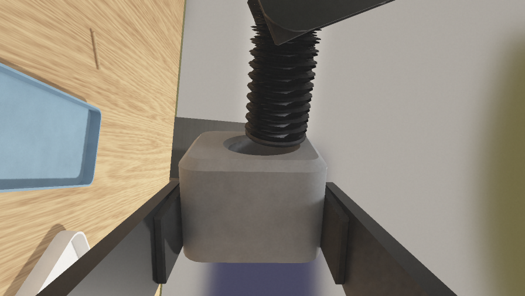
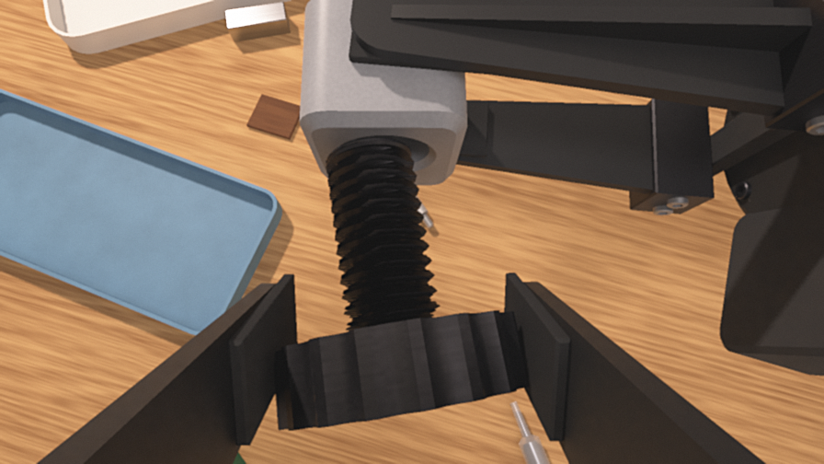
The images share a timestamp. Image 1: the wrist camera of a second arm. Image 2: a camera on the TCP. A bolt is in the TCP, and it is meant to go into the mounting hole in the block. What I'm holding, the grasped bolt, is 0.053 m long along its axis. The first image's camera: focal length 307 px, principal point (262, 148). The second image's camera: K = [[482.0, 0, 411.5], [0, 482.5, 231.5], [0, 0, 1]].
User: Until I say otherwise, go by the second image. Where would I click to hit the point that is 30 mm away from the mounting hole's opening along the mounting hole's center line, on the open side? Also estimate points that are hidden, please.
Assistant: (385, 285)
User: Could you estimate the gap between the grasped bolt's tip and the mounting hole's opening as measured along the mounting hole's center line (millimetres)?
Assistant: 1.8
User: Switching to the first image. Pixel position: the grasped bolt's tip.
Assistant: (275, 135)
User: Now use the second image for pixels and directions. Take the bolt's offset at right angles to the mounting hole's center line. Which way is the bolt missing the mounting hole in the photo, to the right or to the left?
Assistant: It's missing it to the left.
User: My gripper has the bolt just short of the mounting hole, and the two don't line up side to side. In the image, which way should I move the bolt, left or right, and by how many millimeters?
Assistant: Right, 3.9 mm
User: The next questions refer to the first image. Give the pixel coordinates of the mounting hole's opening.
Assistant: (261, 143)
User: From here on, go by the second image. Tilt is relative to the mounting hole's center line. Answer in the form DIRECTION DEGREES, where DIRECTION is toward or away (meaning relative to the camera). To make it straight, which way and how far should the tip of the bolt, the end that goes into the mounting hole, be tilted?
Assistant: toward 4
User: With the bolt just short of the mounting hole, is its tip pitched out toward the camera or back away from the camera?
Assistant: Back away from the camera
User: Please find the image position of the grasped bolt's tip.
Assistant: (368, 157)
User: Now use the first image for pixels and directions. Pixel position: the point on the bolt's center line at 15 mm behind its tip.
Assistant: (280, 88)
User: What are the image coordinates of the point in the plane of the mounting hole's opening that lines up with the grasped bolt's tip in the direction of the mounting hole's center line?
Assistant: (274, 140)
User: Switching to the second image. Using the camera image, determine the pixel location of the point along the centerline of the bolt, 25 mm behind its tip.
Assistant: (385, 264)
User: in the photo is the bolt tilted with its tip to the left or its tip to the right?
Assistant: left
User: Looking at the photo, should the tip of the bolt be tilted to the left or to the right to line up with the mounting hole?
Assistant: To the right.
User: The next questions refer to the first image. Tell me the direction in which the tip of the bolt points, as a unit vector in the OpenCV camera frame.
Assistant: [-0.08, 0.90, 0.43]
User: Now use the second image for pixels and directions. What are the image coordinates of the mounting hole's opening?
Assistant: (385, 156)
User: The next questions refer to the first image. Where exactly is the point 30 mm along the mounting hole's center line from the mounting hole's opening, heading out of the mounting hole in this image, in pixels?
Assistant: (264, 40)
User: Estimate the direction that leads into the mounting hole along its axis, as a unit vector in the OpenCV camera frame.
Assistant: [-0.02, 0.96, 0.28]
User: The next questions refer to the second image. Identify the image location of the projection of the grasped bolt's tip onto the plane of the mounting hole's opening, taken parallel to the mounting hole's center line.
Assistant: (368, 149)
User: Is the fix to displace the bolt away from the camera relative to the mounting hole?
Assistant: Yes
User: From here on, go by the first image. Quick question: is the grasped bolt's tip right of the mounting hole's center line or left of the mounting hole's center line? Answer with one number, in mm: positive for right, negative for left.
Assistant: 4.1
